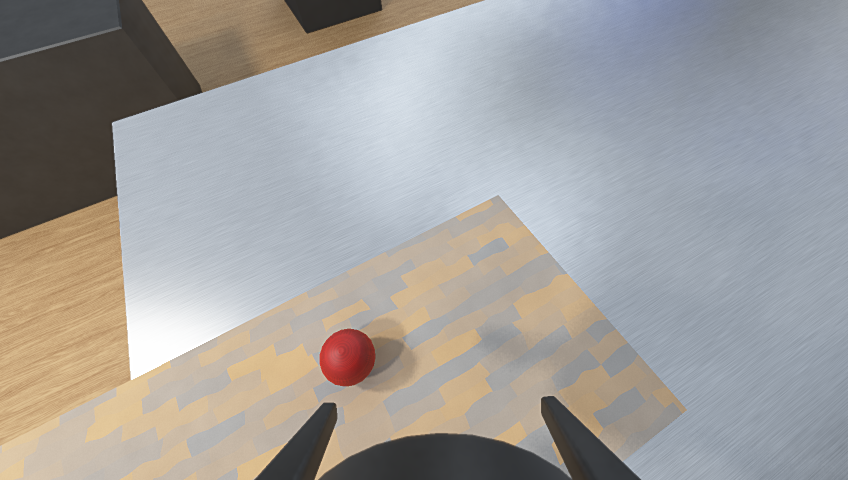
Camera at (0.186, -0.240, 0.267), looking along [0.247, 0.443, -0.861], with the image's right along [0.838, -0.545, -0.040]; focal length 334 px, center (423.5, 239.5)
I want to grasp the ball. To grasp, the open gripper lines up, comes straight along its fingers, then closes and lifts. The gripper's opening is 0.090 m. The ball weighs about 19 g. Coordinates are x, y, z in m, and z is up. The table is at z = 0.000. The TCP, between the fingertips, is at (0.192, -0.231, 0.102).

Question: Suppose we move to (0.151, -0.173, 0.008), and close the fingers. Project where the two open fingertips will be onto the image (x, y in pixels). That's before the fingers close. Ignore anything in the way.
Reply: (286, 380) and (409, 376)

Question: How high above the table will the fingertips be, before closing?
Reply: 0.008 m

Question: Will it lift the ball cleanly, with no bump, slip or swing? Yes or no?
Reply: No
